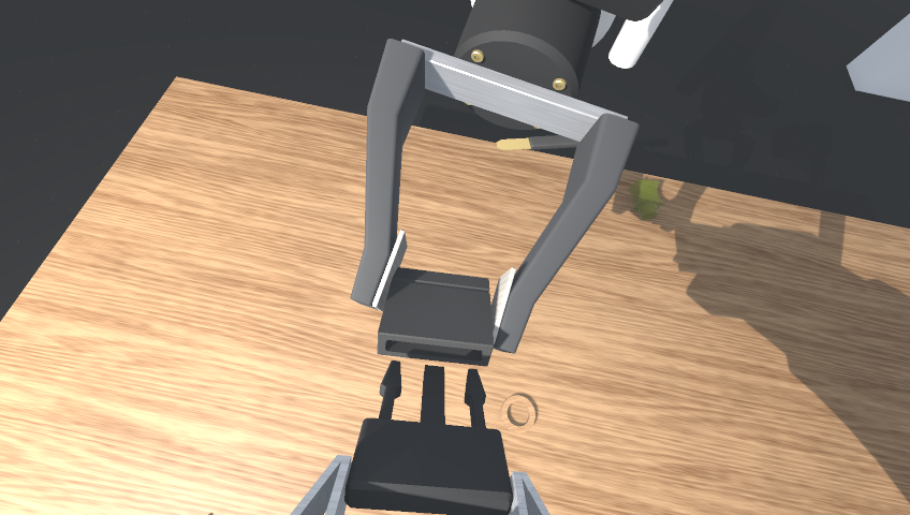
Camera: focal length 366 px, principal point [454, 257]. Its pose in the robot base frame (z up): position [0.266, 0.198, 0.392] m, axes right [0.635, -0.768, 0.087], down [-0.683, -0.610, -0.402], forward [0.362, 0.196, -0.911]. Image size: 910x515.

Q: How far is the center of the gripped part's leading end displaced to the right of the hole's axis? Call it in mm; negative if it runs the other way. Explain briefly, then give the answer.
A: Leading end at [433, 370], hole at [434, 350]
Gap along the axis ≈ 5.5 mm
Pushed straight in, it lands at [435, 356]
Its miss has a component of 1.1 px to the right
Scale that way ≈ 3.09 px/mm
Offset = 1.1 / 3.09 = 0.4 mm
Final answer: 0.4

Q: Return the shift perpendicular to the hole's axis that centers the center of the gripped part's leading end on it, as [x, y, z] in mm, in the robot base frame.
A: [0.8, 1.1, 2.3]

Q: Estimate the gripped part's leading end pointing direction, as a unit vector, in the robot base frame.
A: [0.55, 0.41, -0.73]

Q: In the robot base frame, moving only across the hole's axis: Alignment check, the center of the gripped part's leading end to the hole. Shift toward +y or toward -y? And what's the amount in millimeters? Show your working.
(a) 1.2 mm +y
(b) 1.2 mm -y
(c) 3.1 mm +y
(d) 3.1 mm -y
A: Move to the right ≈ -0.4 mm, along [0.58, -0.81, 0.02]
Move further from the camera ≈ -2.7 mm, along [-0.39, -0.31, -0.87]
y: -0.4 × -0.81 + -2.7 × -0.31 = 1.2 mm
Final answer: a

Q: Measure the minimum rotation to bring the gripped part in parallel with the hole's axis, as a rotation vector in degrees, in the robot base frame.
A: [9, -14, -1]

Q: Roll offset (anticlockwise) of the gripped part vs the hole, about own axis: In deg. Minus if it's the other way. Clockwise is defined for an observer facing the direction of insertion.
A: -1

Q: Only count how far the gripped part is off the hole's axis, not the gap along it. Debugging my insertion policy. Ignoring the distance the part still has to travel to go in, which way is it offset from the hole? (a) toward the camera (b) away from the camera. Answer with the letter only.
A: b

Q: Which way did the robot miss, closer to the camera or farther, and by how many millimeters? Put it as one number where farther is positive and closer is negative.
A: +2.7 mm

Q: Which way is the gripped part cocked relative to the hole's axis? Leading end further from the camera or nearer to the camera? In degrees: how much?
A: Further, 17°

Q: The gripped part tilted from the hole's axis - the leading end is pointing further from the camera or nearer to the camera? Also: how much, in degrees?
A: Further, 17°

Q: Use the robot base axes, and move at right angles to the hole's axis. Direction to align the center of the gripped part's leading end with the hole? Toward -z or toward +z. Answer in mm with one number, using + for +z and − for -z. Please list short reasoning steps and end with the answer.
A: Move to the right ≈ -0.4 mm, along [0.58, -0.81, 0.02]
Move further from the camera ≈ -2.7 mm, along [-0.39, -0.31, -0.87]
z: -0.4 × 0.02 + -2.7 × -0.87 = 2.3 mm
Final answer: 2.3
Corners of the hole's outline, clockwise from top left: [385, 339], [484, 350], [481, 361], [385, 350]
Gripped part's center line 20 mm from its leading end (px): [432, 417]
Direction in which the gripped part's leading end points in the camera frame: [-0.03, -0.33, 0.94]
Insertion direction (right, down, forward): [0.03, -0.59, 0.81]
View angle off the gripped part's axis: 37°
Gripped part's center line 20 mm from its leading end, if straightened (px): [428, 432]
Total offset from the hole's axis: 2.7 mm
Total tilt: 17°
